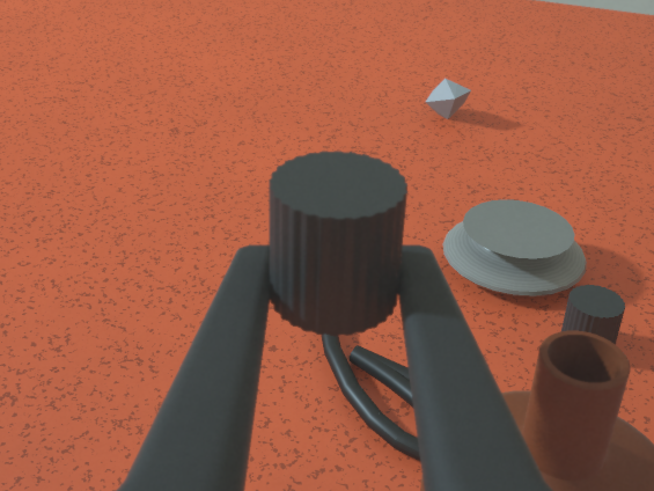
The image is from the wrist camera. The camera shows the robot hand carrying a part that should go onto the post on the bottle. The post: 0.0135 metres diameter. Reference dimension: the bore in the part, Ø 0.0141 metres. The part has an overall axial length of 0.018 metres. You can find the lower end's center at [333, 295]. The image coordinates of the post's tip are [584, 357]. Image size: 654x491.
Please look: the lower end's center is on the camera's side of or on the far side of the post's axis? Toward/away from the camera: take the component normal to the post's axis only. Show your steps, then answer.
Lower end at [333, 295], post at [584, 357]
Gap along the axis ≈ 11.1 mm
Pushed straight on, it lands at [331, 354]
Its miss has a component of 39.0 px towards the camera
Scale that way ≈ 4.31 px/mm
Offset = 39.0 / 4.31 = 9.0 mm
=> Camera's side
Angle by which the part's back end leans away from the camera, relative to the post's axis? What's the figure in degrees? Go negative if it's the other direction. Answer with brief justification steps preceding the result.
If it were straight, the part would be seen about 53° from end-on
It's seen about 53° from end-on
Its back end leans 53 - 53 = 0°
=> 0
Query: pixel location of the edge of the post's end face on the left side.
[539, 350]
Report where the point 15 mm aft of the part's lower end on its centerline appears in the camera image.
[337, 204]
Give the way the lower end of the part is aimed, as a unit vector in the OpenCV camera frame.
[-0.03, 0.85, 0.52]
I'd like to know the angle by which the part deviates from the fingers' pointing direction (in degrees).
83°
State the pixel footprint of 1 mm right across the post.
6.9
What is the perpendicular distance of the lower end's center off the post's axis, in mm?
38.4 mm
